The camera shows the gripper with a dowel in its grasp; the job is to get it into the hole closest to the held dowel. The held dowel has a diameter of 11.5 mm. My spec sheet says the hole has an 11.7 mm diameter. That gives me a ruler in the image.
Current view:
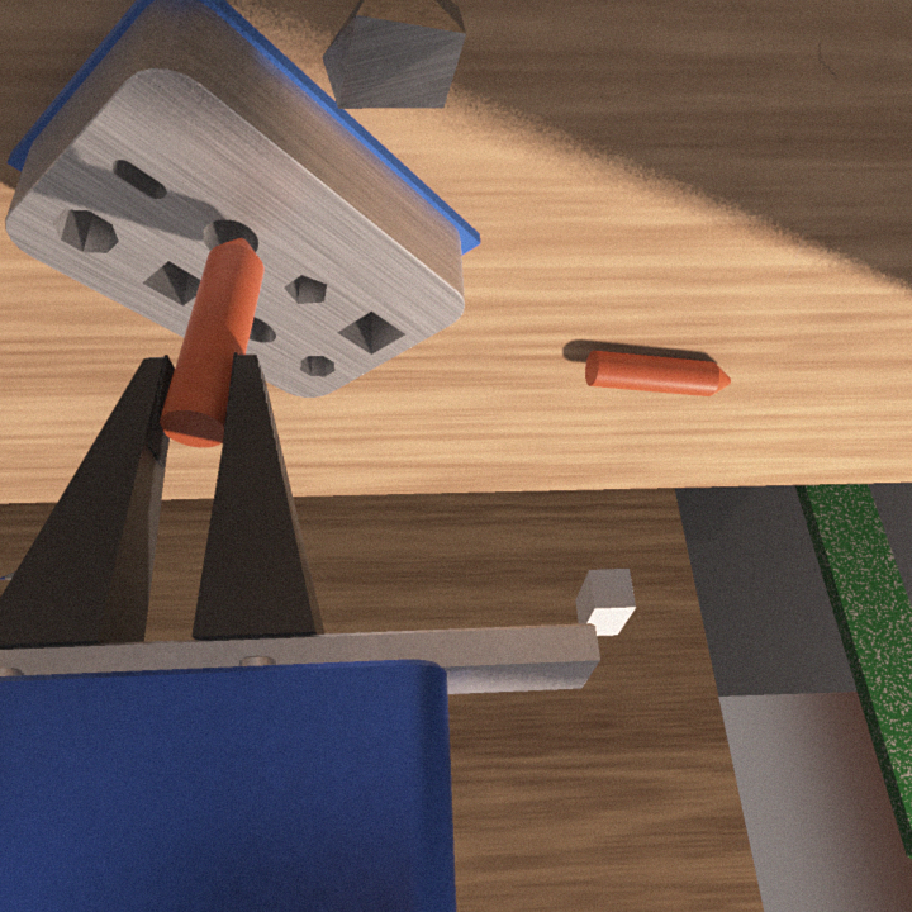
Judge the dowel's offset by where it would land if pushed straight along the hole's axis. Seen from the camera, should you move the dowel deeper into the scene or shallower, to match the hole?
Deeper
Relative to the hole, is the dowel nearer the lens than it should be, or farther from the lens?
Nearer
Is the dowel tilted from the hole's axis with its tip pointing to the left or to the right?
right
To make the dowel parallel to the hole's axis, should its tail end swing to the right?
yes
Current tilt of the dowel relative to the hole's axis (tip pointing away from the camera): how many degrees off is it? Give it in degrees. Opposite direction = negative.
+2
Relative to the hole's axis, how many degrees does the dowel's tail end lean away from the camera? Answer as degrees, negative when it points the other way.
-2
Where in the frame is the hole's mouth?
(230, 240)
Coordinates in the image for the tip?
(241, 242)
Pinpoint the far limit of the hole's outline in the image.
(228, 259)
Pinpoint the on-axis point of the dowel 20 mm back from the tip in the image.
(224, 311)
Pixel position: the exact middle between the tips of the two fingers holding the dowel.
(206, 365)
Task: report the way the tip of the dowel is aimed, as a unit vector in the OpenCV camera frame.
[0.02, -0.83, 0.55]
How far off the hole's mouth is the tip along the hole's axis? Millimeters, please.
2.3 mm
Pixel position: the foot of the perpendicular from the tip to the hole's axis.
(229, 247)
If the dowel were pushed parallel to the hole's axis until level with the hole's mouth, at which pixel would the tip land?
(242, 235)
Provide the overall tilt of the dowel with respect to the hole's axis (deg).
5
